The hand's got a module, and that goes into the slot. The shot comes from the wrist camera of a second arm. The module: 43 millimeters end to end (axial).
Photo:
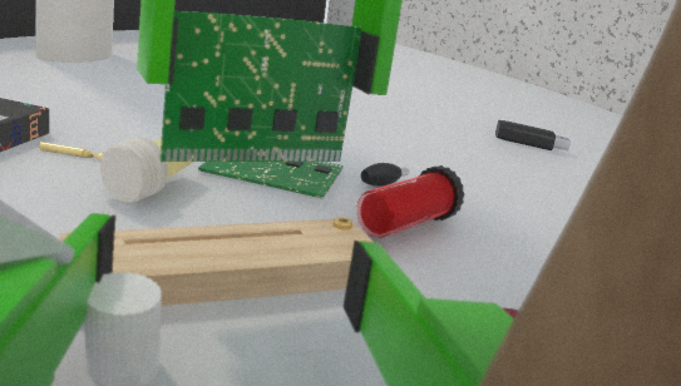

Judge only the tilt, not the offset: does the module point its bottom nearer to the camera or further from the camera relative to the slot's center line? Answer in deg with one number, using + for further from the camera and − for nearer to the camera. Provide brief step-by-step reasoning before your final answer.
If it were straight, the module would be seen about 70° from end-on
It's seen about 71° from end-on
Its tail end leans 71 - 70 = 1° further from the camera, so its bottom points nearer to the camera
=> -1

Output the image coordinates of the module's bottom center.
(254, 160)

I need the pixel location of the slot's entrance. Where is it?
(217, 236)

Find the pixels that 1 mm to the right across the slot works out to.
3.2

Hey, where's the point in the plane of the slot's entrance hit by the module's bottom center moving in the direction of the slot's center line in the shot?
(246, 238)

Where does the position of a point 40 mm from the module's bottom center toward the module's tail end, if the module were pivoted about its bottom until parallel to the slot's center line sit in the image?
(267, 27)
